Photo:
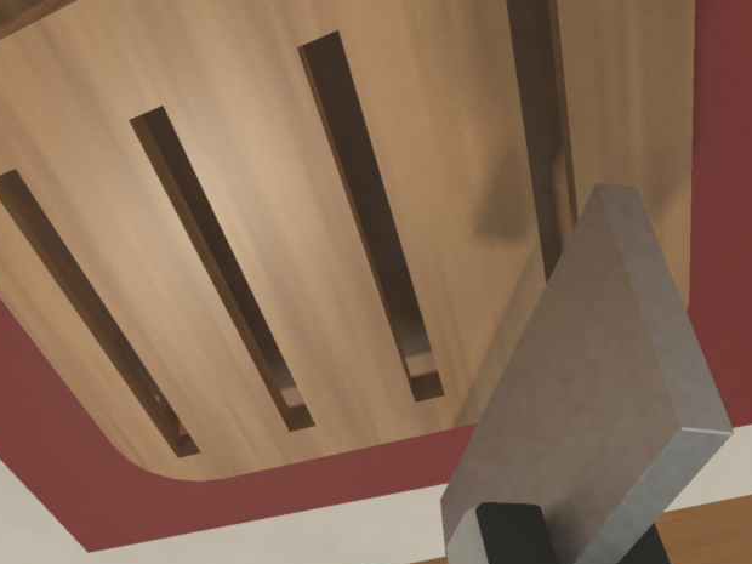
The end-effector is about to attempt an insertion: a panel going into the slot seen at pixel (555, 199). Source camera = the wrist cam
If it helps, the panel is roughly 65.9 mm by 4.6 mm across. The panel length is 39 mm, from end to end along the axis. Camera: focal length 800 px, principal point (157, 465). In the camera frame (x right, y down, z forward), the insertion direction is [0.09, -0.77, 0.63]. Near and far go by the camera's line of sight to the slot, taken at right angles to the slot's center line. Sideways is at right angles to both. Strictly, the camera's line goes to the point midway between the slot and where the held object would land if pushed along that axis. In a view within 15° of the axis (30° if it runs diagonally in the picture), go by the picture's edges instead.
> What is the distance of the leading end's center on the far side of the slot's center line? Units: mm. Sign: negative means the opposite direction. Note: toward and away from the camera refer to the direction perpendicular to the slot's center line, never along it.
+21.4
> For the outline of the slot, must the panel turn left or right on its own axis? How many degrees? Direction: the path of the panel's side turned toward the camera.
26.3° left
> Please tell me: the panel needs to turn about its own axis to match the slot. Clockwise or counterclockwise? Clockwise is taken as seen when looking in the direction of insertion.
Counterclockwise
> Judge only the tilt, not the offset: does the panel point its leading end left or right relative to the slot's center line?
Right
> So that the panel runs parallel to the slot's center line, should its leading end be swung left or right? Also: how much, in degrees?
2.8° left
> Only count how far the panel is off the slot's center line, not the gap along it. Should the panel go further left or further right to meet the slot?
right
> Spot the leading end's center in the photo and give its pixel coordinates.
(517, 375)
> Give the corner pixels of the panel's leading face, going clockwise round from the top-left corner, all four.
(596, 182), (635, 185), (465, 501), (440, 498)
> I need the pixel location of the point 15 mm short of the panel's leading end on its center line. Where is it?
(531, 451)
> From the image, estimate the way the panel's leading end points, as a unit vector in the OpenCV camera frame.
[0.14, -0.78, 0.61]
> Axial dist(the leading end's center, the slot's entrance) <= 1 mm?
No
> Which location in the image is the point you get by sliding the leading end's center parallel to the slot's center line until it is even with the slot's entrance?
(505, 334)
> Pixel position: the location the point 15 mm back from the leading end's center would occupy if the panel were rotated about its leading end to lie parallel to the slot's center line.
(537, 450)
